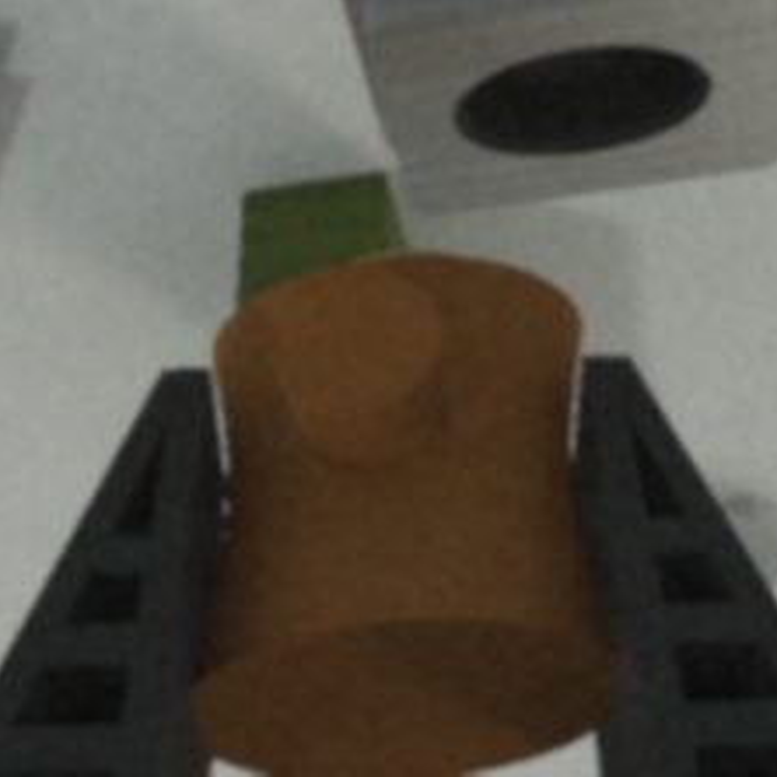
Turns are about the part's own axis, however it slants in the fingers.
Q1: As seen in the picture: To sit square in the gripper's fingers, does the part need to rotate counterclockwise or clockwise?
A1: Clockwise
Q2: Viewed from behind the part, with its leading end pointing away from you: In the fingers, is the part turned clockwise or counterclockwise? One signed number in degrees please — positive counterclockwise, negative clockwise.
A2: 10
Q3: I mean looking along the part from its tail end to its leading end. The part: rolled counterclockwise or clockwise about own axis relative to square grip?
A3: Counterclockwise
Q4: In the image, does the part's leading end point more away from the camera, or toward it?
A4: Away
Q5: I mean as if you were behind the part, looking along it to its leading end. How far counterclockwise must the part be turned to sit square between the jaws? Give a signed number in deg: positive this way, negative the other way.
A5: -10
